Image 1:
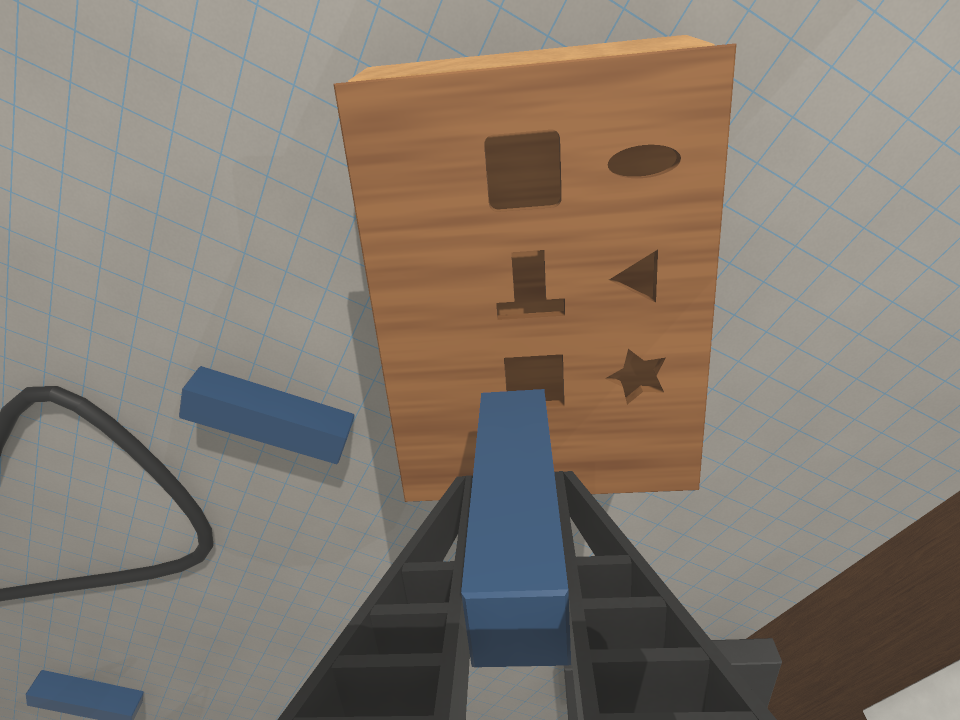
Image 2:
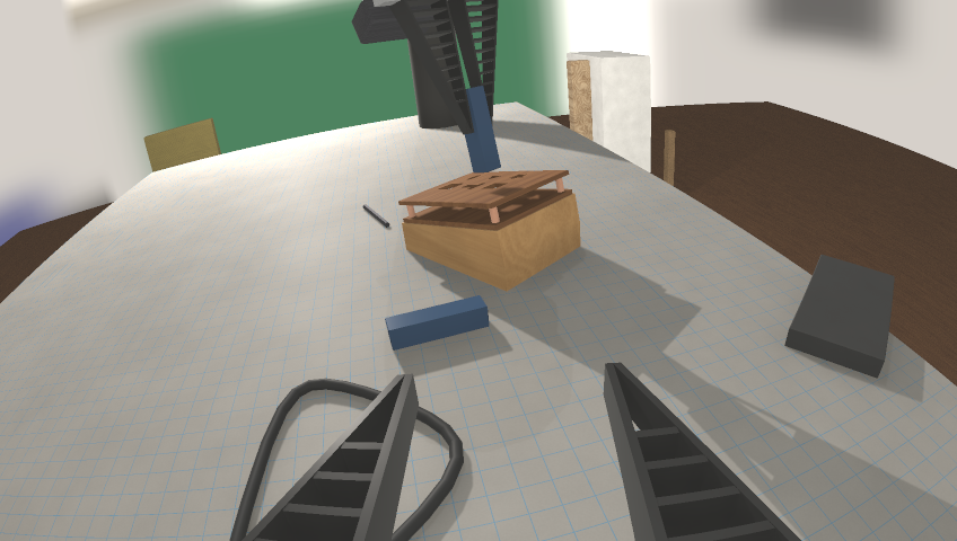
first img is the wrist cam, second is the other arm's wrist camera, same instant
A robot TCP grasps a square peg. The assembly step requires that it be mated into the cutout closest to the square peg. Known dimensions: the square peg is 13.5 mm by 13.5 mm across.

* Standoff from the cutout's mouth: 12.5 mm
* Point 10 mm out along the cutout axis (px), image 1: (536,402)

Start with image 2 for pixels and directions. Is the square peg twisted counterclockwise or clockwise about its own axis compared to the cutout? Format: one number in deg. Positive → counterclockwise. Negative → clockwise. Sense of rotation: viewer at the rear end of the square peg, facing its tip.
0
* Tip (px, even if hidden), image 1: (514,417)
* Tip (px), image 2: (487,170)
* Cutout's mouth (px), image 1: (534,382)
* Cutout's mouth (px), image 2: (494,186)
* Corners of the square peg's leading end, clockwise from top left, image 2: (474,173), (487,168), (500,167), (487,172)
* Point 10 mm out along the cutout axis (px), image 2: (491,171)

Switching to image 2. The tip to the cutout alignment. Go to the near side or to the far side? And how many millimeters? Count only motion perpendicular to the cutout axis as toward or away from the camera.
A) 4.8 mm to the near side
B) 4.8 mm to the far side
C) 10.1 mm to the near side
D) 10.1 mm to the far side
B
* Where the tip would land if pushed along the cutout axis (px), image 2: (491,188)
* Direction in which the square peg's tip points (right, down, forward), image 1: [0.05, -0.41, 0.91]
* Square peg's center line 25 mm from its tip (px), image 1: (515,486)
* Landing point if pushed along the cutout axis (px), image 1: (514,391)

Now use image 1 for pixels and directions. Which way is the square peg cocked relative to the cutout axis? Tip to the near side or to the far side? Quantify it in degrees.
0°
